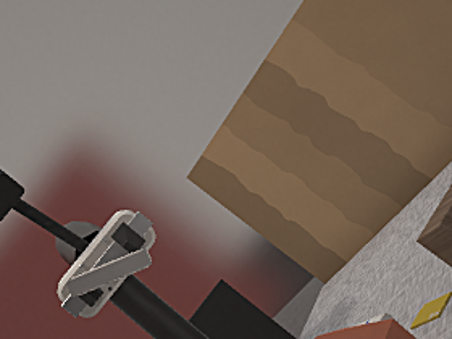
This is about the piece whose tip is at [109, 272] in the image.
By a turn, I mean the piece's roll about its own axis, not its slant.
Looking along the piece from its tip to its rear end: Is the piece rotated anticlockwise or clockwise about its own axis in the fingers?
clockwise
